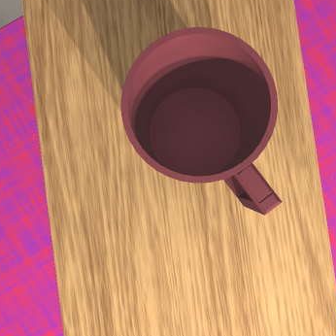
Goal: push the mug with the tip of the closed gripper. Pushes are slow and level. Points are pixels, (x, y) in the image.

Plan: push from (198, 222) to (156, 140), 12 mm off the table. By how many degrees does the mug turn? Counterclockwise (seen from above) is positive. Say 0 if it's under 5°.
-47
